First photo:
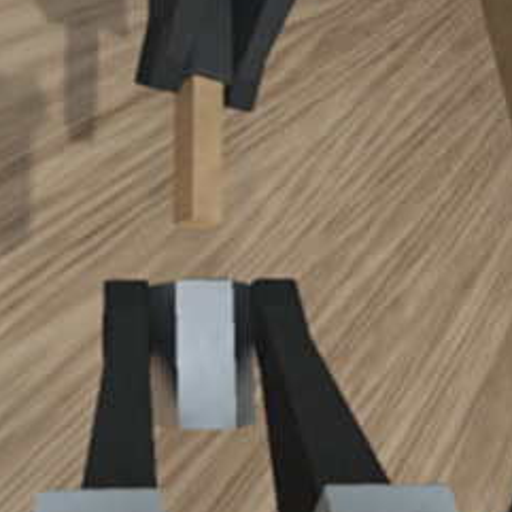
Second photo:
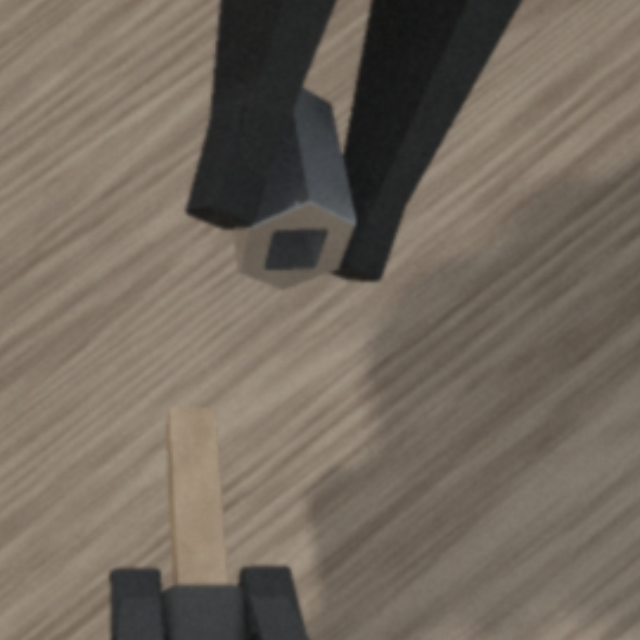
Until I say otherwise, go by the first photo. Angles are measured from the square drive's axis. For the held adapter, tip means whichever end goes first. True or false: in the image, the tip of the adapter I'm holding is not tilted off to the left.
False

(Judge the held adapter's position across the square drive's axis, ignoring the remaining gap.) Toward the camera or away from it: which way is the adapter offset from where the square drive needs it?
Toward

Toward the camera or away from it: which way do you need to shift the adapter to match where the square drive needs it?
Away
